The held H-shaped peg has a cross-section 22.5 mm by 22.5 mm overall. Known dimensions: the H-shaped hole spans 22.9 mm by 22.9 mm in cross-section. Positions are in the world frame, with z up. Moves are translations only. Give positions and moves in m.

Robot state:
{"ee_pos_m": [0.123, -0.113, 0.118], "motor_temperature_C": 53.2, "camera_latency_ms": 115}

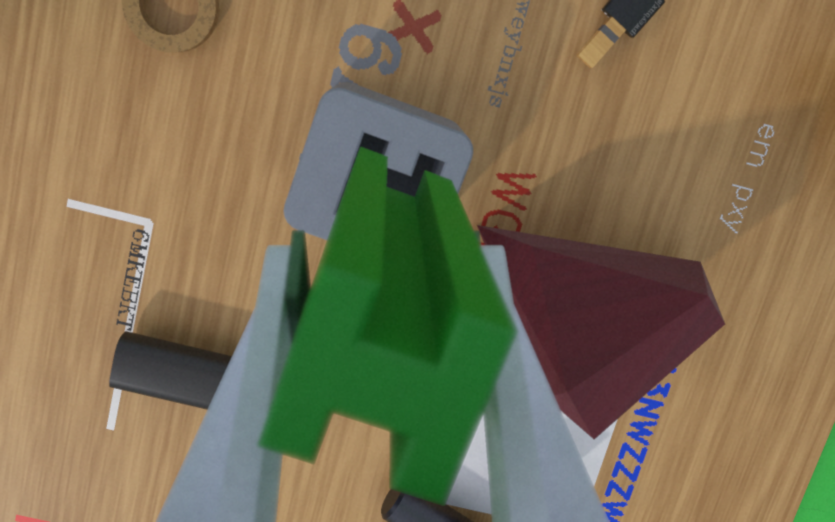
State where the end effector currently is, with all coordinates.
[0.123, -0.113, 0.118]

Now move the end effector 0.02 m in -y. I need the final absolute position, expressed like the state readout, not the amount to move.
[0.123, -0.133, 0.118]
